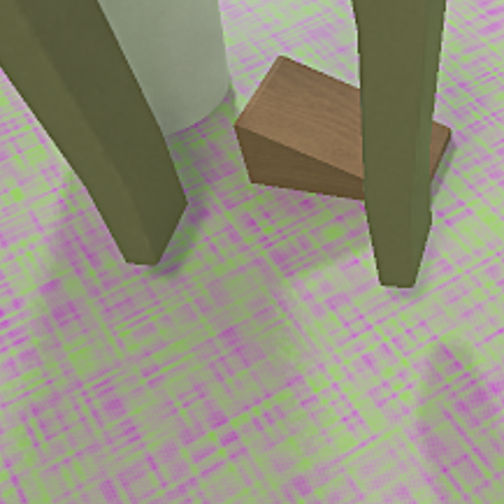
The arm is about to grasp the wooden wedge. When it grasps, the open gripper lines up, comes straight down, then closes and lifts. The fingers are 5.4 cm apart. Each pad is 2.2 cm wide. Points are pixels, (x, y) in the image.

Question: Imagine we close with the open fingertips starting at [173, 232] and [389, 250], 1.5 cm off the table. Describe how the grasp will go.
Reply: The fingers miss it, and close on air.
